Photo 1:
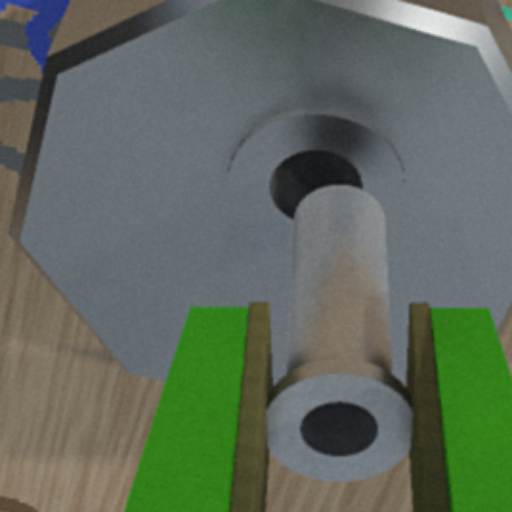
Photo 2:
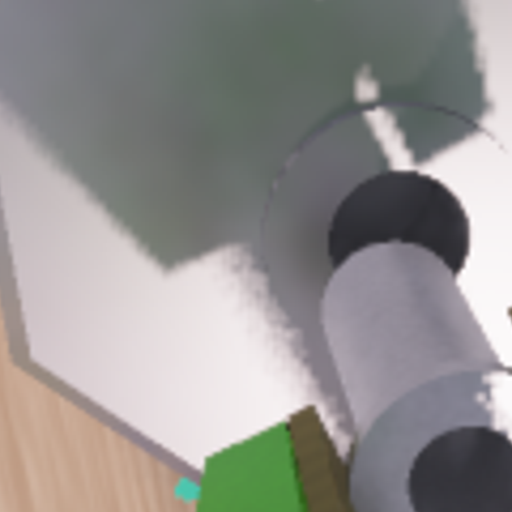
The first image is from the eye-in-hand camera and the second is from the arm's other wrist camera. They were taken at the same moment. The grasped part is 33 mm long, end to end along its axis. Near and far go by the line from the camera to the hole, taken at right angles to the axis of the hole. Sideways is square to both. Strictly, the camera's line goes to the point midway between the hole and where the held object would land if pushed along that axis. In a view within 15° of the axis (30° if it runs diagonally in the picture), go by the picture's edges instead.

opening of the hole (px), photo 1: (316, 188)
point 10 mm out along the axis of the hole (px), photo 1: (314, 238)
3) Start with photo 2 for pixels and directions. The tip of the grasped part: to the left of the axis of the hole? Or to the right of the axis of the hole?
left
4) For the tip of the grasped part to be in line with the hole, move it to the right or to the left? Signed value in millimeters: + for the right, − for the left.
+3
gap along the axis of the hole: 9 mm
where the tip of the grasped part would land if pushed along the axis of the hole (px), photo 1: (339, 177)
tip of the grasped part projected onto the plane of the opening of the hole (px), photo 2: (376, 274)
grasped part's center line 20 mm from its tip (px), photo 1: (339, 338)
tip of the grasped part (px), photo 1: (339, 221)
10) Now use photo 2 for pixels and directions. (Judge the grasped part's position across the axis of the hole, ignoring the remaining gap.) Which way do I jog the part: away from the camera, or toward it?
toward
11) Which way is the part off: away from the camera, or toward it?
away
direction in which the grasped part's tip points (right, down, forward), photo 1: [0.00, -0.51, 0.86]
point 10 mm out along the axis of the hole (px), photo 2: (419, 277)
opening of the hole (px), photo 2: (400, 240)
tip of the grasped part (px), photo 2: (391, 308)
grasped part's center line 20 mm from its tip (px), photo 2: (434, 405)
